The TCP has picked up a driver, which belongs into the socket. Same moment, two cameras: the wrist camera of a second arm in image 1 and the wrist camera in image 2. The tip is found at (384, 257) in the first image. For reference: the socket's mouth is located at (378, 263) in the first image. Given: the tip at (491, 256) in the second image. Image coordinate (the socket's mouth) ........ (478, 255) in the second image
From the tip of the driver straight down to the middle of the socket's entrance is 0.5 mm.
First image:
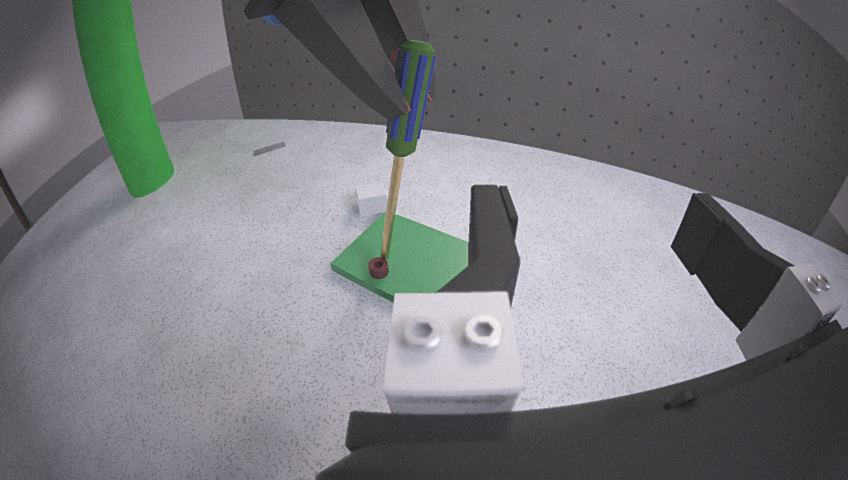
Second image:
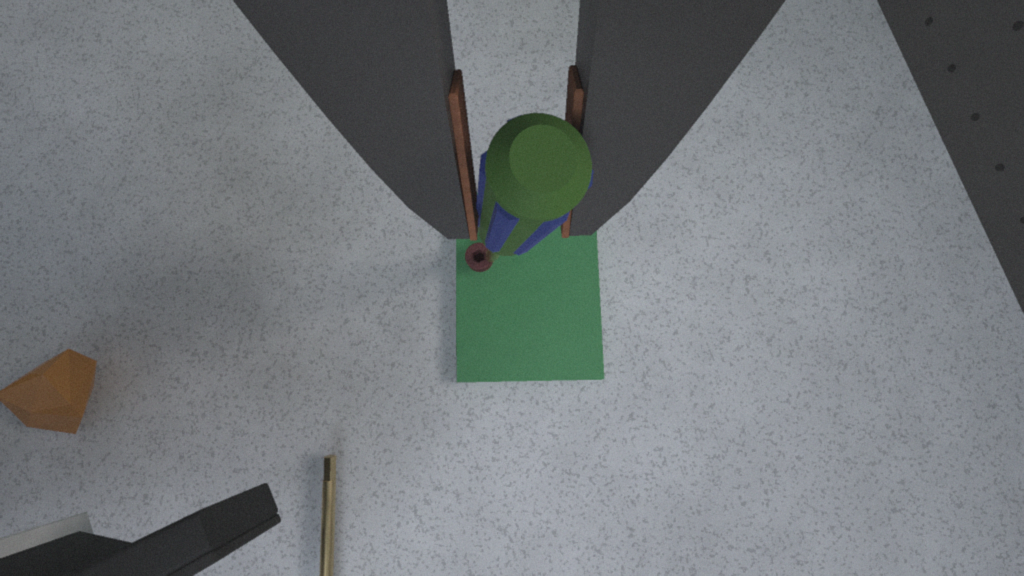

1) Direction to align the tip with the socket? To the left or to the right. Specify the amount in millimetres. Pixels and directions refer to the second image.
Left, 6.0 mm
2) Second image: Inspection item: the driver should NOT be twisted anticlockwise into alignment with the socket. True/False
True
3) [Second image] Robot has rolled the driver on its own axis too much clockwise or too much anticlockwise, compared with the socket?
anticlockwise
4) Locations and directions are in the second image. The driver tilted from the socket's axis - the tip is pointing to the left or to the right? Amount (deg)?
Left, 7 degrees
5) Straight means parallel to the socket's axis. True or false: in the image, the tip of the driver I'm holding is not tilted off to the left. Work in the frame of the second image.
False
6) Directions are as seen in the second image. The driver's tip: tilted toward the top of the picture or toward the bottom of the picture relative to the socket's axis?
Up
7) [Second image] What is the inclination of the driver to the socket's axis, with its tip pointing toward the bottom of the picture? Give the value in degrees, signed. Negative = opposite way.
-7
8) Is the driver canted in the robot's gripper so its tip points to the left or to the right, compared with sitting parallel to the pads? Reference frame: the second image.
Left
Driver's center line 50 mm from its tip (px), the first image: (393, 191)
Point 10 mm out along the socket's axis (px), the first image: (376, 252)
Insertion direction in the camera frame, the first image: [-0.01, 0.73, 0.68]
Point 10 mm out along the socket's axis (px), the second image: (475, 250)
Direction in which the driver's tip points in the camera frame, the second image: [-0.10, 0.02, 0.99]
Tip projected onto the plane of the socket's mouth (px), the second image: (491, 256)
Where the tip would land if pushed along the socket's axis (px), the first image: (384, 258)
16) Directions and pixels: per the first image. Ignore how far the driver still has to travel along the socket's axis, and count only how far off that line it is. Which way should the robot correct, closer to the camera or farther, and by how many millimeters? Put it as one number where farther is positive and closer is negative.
-4.1 mm
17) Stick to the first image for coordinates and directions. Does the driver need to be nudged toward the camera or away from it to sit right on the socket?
Toward it
